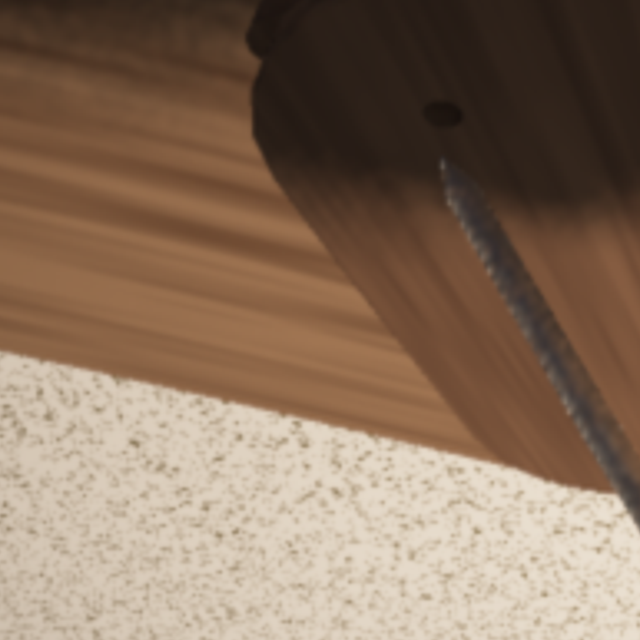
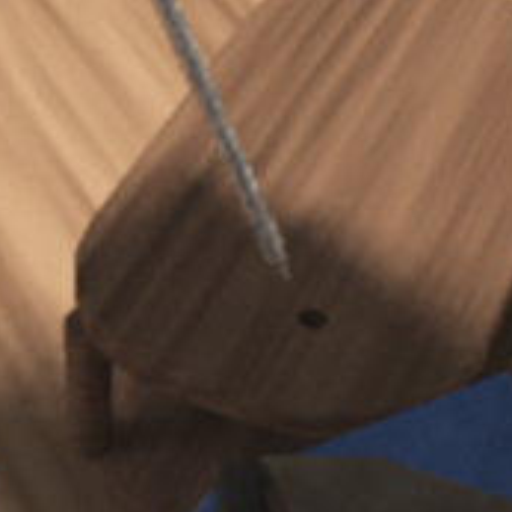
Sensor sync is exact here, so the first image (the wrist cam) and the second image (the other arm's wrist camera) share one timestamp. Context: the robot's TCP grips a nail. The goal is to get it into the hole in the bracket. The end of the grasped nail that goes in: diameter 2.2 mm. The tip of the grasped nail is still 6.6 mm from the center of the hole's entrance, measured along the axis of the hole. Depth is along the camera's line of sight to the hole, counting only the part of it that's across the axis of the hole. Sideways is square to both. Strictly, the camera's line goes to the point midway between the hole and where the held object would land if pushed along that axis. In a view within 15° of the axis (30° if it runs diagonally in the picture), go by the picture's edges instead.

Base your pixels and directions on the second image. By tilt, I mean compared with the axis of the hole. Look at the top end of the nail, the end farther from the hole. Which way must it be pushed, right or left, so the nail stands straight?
Right

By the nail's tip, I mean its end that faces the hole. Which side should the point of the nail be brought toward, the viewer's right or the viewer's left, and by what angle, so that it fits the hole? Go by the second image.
The viewer's left, 26.8°

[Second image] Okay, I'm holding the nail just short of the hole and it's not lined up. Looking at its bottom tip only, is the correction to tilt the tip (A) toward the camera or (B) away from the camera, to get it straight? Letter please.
B

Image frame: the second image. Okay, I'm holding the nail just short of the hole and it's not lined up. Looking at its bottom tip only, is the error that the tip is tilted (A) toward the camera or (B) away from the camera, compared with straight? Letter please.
A

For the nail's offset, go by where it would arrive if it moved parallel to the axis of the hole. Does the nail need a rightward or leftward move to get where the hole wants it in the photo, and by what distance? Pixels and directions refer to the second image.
Rightward, 3 mm

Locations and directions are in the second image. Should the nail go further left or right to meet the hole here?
right

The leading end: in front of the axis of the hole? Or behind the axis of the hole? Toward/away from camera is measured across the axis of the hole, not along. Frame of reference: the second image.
In front

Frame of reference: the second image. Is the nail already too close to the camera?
Yes
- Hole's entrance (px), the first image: (442, 114)
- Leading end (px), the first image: (442, 157)
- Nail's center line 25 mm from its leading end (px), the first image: (609, 443)
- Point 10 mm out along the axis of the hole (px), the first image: (415, 222)
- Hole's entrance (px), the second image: (312, 318)
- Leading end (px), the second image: (286, 278)
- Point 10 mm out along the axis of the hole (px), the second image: (320, 245)
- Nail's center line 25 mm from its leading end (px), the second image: (184, 48)
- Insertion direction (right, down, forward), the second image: [0.02, 0.75, 0.66]
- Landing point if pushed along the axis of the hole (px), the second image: (282, 326)
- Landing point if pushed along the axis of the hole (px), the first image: (460, 87)

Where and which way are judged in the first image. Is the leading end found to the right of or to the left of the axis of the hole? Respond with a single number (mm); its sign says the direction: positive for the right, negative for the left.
+1

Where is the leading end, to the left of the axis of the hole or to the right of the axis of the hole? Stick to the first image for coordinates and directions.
Right

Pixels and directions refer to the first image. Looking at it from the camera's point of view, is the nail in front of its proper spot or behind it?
front

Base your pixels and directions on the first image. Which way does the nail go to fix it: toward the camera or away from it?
Away from the camera, 3 mm.
